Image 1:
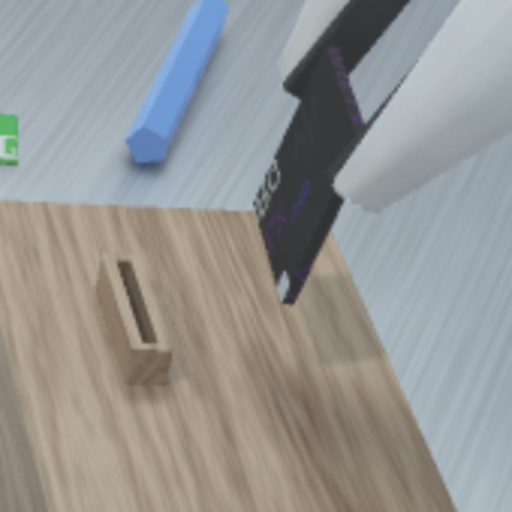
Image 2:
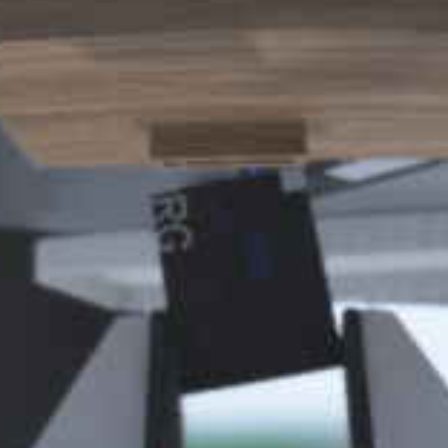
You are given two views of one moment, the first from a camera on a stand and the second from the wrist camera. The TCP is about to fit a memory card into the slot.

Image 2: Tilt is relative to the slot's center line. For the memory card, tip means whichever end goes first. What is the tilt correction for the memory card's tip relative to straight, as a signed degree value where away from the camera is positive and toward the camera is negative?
-9°
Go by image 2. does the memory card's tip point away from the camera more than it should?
yes
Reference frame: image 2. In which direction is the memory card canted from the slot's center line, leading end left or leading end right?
left
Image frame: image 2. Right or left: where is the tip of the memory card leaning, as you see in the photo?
left
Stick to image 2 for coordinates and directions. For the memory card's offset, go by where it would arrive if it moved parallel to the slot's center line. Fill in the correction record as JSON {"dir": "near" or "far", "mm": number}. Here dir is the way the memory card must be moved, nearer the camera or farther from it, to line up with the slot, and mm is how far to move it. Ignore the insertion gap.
{"dir": "far", "mm": 20.1}
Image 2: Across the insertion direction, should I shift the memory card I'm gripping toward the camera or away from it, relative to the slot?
I should shift it away from the camera.
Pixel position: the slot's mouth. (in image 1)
(136, 300)
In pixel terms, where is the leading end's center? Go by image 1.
(272, 254)
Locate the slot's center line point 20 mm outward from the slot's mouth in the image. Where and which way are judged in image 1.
(156, 189)
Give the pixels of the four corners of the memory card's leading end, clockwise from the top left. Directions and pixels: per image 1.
(252, 205), (264, 207), (293, 306), (280, 304)
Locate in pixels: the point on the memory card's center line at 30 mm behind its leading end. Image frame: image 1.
(343, 104)
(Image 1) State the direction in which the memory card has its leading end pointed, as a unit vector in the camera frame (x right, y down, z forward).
[-0.25, 0.75, 0.61]
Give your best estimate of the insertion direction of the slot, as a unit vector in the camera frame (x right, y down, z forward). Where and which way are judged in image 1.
[-0.08, 0.86, 0.51]
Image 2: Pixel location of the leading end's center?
(226, 181)
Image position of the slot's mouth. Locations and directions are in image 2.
(228, 162)
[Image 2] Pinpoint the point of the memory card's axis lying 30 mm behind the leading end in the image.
(261, 368)
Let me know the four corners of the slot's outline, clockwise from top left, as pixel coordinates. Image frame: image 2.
(160, 162), (295, 159), (294, 163), (162, 166)
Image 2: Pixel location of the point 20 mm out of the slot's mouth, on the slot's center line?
(230, 270)
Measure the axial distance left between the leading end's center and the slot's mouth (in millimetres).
9.3 mm
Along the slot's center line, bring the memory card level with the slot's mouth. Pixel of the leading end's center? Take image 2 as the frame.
(225, 125)
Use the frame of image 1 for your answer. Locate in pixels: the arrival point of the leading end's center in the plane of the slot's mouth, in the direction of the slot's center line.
(261, 305)
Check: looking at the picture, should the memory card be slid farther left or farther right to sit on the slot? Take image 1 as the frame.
Farther left
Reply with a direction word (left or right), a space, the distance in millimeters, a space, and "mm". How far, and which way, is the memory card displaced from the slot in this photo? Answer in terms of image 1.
right 19.2 mm
